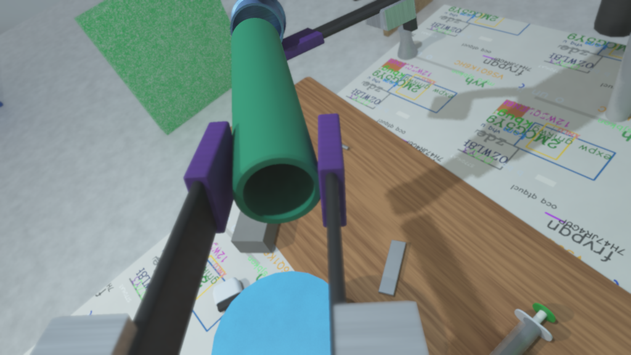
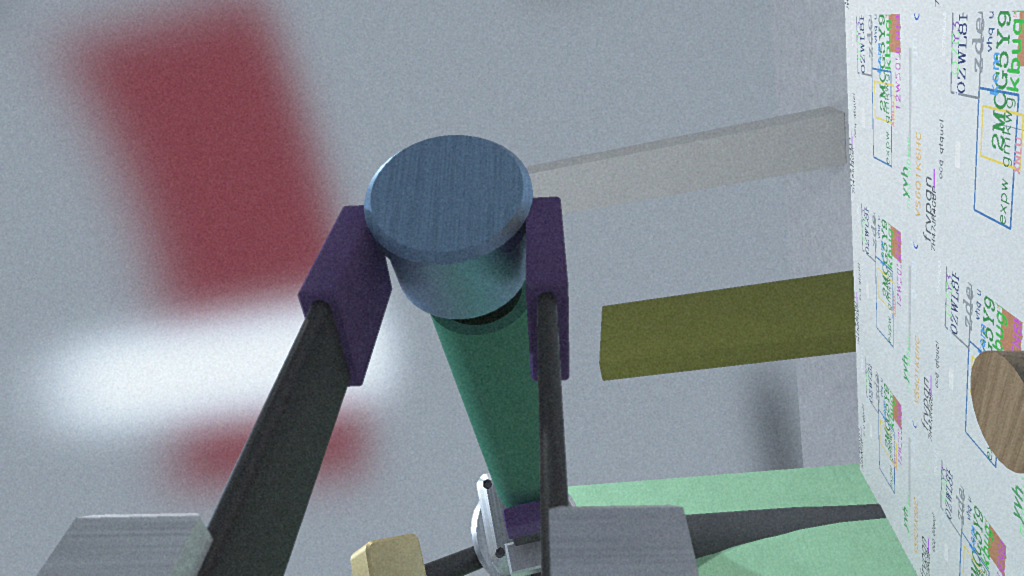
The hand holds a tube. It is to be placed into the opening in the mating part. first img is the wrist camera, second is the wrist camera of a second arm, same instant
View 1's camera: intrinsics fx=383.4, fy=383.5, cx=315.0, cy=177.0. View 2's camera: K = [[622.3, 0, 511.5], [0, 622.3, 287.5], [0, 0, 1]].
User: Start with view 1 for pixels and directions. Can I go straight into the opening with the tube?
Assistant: Not yet. Swing the tube's tail end 6° left, pivoting on its tip. Shift the tube 2.3 mm to the near side. Then slide it straight in.
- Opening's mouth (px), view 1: (257, 31)
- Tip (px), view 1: (256, 43)
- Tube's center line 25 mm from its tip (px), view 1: (258, 60)
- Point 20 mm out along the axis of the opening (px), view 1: (255, 42)
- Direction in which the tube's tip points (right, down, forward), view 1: [-0.17, -0.61, 0.77]
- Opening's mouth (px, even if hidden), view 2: (463, 261)
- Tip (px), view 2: (479, 289)
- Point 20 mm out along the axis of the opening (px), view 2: (473, 307)
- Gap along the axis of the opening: 13.3 mm
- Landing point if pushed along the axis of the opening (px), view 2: (473, 258)
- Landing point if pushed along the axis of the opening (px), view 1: (257, 35)
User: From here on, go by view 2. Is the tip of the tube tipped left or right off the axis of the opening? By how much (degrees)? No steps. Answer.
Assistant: 2° left
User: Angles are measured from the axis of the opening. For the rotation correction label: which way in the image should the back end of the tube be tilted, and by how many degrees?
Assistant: Left, 2°
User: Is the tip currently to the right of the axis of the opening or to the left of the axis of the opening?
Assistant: Right
